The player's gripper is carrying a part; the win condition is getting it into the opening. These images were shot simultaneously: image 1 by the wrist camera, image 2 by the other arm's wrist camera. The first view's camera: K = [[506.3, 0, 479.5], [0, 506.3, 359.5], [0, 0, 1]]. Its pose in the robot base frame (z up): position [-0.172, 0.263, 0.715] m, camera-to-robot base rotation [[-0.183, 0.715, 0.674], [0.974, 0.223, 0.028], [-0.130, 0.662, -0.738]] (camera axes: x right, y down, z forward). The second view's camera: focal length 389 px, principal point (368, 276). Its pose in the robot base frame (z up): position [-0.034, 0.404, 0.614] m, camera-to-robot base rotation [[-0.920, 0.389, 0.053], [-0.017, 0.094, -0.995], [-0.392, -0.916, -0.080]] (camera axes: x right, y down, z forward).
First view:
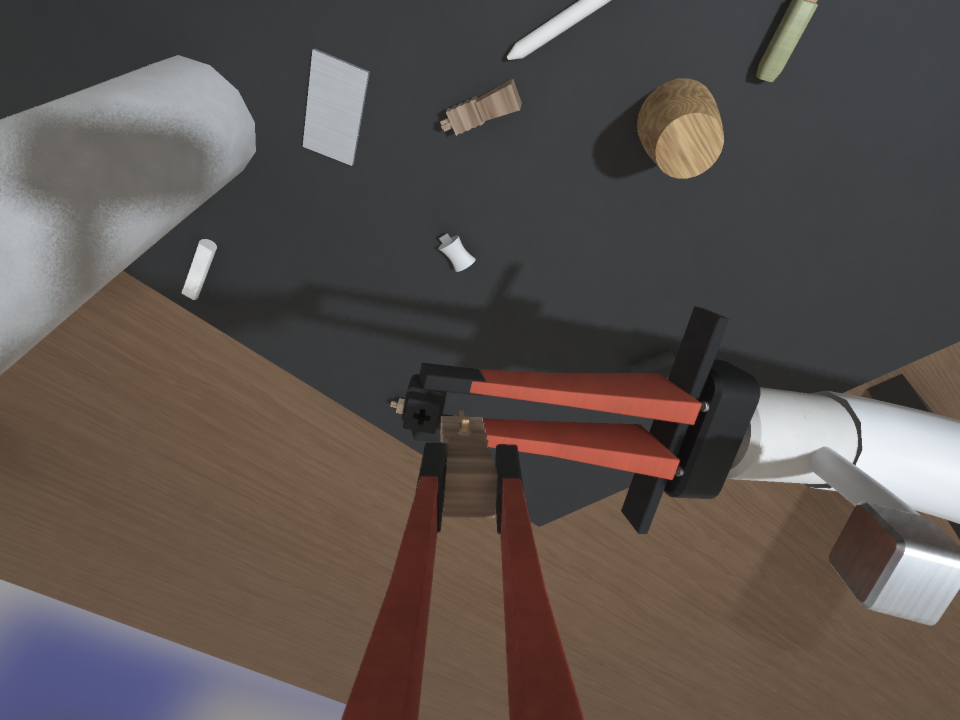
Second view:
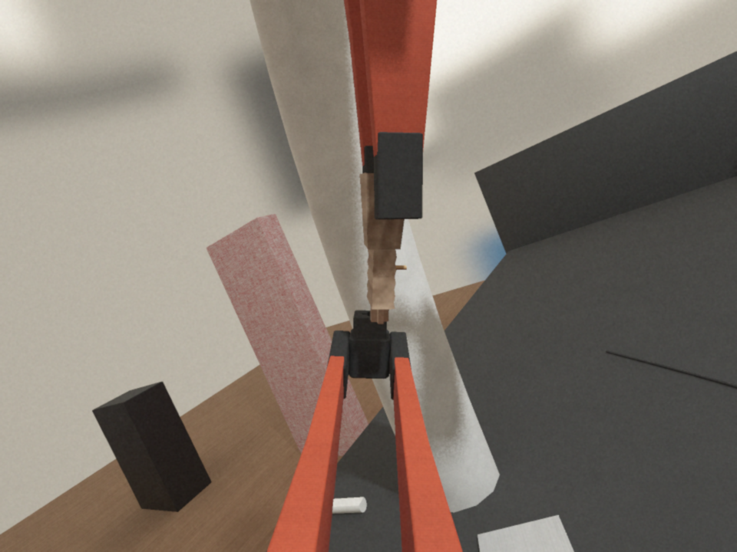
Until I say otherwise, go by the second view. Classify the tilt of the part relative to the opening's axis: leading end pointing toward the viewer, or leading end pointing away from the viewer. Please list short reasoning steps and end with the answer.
If it were straight, the part would be seen about 75° from end-on
It's seen about 70° from end-on
Its rear end leans 75 - 70 = 5° toward the viewer, so its leading end points away from the viewer
=> Away

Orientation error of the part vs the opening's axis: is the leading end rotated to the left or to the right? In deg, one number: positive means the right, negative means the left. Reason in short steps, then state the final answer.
Leading end at (379, 320)
30 mm back along its center line: (381, 238)
If it were straight, that would be at (381, 237)
The difference has a component of 0.3 px to the right
At about 2.89 px/mm, that's 0.3 / 2.89 = 0.1 mm
Its rear end leans asin(0.1 / 30) = 0° that way
=> 0

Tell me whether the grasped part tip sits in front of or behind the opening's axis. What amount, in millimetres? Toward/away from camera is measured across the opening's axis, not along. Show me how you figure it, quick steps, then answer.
The second view: leading end at (379, 320), opening at (370, 313)
The first view: leading end at (460, 417), opening at (421, 417)
Let g be the gap along the axis, d the offset away from the second view's camera, and s the offset to the right in the second view
s ≈ 3.6 mm
In the second view it looks -2.4 mm out along the axis: 0.97 g + 0.24 d = -2.4
In the first view it looks 14.5 mm across the axis (right is positive): -1.0 d - 0.02 s = 14.5
Solving: g = 1.1 mm, d = -14.6 mm
=> In front, 14.6 mm

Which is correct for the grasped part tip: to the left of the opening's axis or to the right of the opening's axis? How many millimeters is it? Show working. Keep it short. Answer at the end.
Leading end at (379, 320), opening at (370, 313)
Gap along the axis ≈ 1.2 mm
Pushed straight in, it lands at (379, 324)
Its miss has a component of 9.3 px to the right
Scale that way ≈ 2.63 px/mm
Offset = 9.3 / 2.63 = 3.5 mm
=> Right, 3.5 mm

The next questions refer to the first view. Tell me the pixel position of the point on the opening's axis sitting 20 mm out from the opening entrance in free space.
(415, 441)

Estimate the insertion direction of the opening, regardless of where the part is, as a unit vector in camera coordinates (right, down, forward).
[-0.01, -0.32, 0.95]

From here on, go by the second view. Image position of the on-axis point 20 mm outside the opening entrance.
(371, 264)

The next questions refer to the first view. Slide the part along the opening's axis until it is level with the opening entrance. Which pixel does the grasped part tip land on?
(460, 416)

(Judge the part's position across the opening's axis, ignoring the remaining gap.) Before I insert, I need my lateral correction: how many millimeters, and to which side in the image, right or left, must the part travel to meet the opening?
14.8 mm, left

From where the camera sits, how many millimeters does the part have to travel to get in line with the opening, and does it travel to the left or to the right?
14.8 mm, to the left
